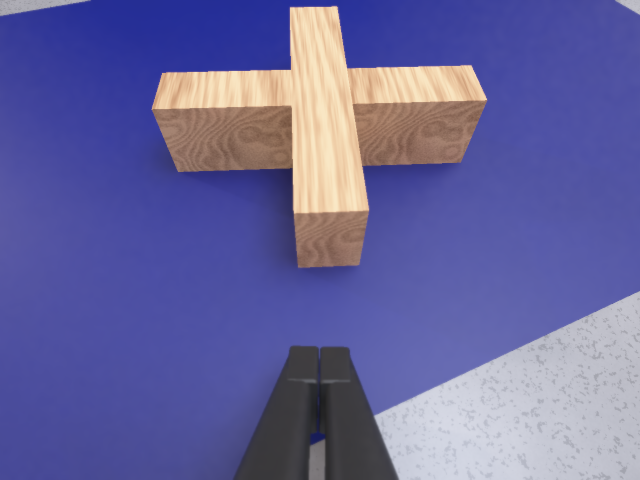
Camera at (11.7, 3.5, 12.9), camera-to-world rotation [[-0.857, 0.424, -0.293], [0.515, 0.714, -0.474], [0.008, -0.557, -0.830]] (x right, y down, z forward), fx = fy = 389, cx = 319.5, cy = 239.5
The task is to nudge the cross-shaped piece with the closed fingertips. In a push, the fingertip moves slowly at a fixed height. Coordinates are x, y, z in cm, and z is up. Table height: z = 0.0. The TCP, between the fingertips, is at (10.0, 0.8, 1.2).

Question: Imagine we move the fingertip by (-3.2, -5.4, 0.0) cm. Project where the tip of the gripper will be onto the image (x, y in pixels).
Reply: (318, 205)

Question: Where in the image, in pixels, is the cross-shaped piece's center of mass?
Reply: (320, 120)

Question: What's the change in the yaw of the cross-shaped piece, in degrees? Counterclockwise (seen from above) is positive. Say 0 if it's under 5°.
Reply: 0

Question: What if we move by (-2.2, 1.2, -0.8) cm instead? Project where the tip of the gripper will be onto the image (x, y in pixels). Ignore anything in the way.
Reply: (397, 373)

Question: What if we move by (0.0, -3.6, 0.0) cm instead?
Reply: (264, 278)

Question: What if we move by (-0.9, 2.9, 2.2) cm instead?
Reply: (424, 435)

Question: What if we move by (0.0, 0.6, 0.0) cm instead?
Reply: (329, 387)
